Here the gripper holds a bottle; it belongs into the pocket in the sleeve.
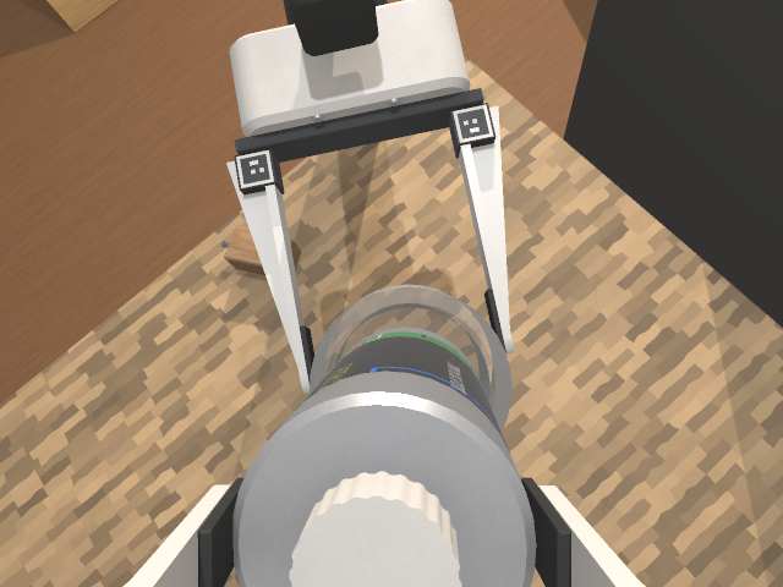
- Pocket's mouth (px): (410, 388)
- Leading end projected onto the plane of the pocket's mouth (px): (405, 396)
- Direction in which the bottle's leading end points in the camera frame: [0.08, -0.04, 1.00]
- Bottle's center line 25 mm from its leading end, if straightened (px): (405, 418)
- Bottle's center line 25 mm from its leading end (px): (402, 420)
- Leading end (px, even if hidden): (405, 403)

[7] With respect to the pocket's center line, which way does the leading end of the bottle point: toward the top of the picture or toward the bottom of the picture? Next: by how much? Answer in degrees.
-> 1.0° up

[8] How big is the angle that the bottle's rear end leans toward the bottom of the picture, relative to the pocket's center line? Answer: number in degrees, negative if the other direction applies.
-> 1.0

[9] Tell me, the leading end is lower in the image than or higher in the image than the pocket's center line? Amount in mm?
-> 3 mm lower

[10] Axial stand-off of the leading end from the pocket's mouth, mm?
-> Unclear when looking along the axis: about 0 to 24 mm. A look from the side would help.
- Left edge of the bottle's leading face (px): (334, 401)

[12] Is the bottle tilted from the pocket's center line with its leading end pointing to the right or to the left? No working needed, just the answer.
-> Right
